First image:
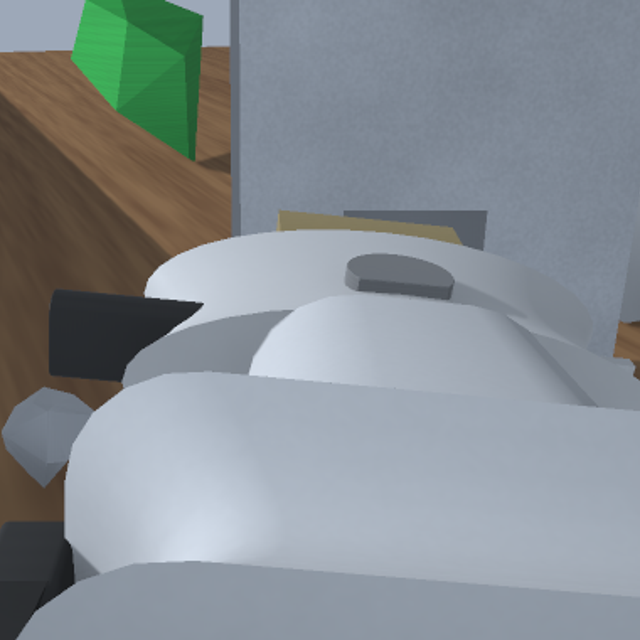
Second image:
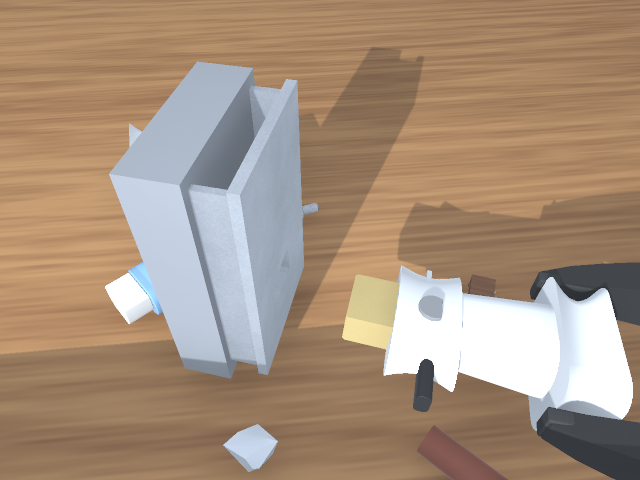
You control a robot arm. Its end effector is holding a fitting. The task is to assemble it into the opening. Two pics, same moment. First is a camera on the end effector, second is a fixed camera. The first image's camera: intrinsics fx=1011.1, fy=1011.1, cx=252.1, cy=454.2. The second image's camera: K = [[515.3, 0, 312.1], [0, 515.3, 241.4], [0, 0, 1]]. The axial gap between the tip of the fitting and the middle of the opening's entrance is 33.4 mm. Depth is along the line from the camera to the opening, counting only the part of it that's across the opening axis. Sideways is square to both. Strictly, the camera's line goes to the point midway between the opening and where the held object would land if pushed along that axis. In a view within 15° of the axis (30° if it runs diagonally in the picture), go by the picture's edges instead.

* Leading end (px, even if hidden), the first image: (357, 265)
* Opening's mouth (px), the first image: (412, 252)
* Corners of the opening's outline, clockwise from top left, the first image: (343, 210), (487, 210), (479, 293), (340, 293)
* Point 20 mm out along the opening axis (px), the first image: (430, 286)
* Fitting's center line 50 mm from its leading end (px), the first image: (404, 434)
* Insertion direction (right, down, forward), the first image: [0.00, -0.44, 0.90]
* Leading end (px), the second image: (349, 305)
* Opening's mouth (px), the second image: (281, 277)
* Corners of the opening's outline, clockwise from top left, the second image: (287, 247), (289, 267), (274, 308), (272, 288)
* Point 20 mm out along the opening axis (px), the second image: (324, 285)
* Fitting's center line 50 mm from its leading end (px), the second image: (470, 333)
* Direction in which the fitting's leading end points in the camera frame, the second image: [-0.97, -0.21, 0.12]
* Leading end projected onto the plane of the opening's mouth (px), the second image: (271, 290)
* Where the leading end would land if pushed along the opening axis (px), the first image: (339, 212)

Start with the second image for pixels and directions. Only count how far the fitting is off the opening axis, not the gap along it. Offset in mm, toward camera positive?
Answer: 13.4 mm

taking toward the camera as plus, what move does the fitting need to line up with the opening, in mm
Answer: -13.4 mm

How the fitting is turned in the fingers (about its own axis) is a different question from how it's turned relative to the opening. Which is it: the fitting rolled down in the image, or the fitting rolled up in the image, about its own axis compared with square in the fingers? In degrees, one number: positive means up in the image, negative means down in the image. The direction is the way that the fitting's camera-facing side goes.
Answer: 6

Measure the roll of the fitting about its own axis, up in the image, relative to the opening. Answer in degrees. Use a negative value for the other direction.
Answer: 6

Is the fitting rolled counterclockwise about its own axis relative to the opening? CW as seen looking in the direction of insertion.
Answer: No

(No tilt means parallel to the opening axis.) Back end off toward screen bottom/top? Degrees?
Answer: Toward screen bottom, 2°

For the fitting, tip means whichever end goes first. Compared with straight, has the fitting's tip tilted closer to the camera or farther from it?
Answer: Closer to the camera.
